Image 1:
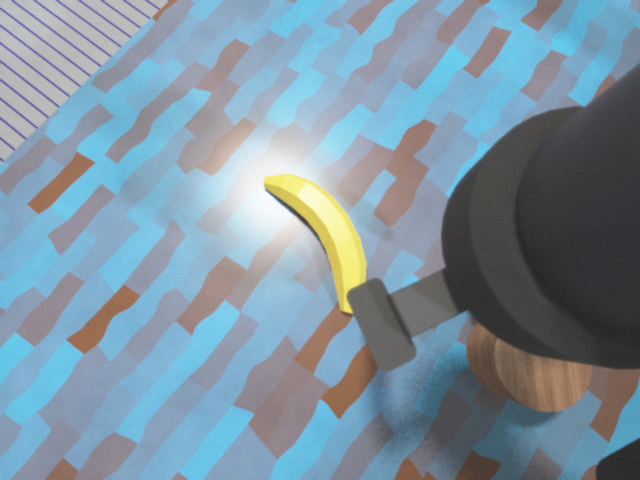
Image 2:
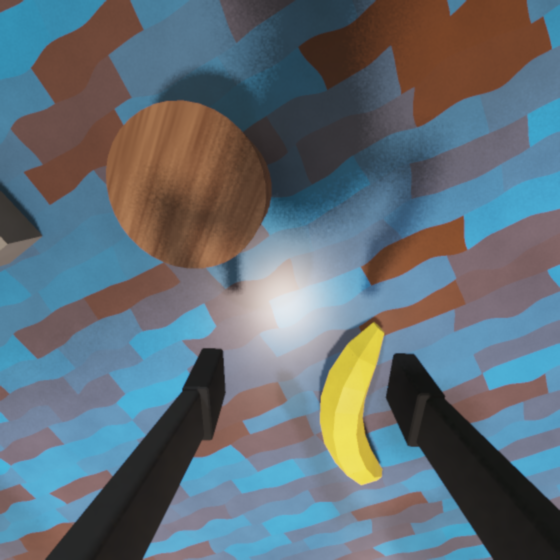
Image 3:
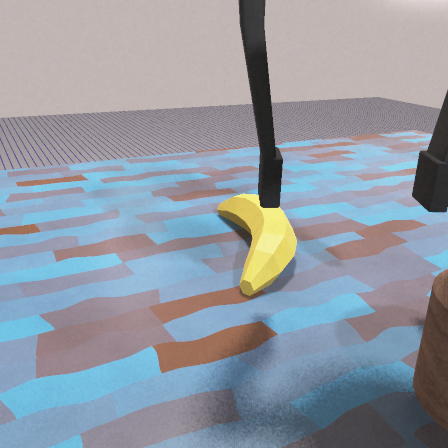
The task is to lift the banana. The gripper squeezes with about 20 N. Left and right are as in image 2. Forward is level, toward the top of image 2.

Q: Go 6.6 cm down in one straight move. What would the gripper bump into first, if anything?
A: The banana
